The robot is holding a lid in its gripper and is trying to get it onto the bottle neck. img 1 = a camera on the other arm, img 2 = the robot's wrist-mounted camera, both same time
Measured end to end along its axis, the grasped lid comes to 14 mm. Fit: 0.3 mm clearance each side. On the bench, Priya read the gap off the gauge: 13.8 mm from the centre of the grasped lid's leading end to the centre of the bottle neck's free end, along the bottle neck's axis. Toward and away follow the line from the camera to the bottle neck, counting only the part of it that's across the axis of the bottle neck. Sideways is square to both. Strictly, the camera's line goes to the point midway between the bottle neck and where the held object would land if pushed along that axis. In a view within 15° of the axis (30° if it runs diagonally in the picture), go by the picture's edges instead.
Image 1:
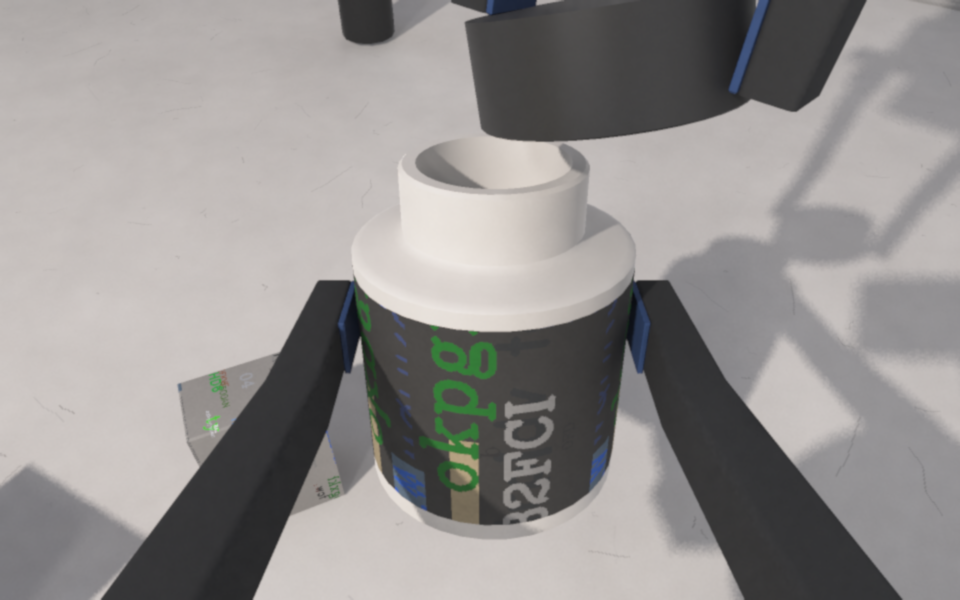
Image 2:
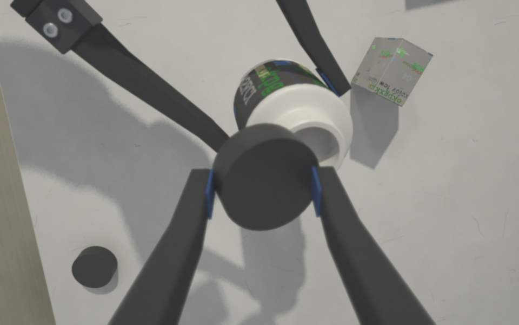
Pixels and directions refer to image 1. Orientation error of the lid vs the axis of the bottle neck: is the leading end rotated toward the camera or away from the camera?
Toward
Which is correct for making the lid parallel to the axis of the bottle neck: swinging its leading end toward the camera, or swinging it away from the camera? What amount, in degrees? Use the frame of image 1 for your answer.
5 deg away
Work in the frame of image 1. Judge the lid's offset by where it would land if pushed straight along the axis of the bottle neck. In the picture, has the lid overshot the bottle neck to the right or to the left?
It has overshot to the right.
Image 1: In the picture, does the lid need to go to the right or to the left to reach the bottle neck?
It needs to go to the left.
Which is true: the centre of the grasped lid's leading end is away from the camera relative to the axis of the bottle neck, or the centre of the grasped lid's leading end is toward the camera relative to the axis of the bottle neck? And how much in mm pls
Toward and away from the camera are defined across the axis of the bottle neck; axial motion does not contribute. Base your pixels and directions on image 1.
16.7 mm toward
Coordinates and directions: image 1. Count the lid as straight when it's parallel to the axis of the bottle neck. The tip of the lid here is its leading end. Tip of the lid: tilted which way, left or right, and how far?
9° to the right
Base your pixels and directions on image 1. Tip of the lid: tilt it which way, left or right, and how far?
9° to the left
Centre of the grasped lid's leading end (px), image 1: (612, 107)
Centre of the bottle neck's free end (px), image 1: (493, 160)
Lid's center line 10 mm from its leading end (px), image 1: (606, 31)
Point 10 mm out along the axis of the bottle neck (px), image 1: (494, 101)
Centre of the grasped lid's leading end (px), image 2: (259, 168)
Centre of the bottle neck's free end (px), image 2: (309, 156)
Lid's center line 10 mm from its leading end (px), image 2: (268, 181)
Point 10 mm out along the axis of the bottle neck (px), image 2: (316, 167)
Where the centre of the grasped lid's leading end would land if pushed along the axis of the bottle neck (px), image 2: (253, 151)
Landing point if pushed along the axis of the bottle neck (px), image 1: (603, 200)
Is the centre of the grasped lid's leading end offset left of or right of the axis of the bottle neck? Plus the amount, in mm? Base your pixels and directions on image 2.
20.3 mm left
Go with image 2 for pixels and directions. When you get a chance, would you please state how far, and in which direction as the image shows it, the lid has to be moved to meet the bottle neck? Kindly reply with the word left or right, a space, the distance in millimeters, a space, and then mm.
right 20.3 mm
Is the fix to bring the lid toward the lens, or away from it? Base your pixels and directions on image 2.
Away from the lens, 13.5 mm.
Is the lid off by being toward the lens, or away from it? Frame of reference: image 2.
Toward the lens, 13.5 mm.
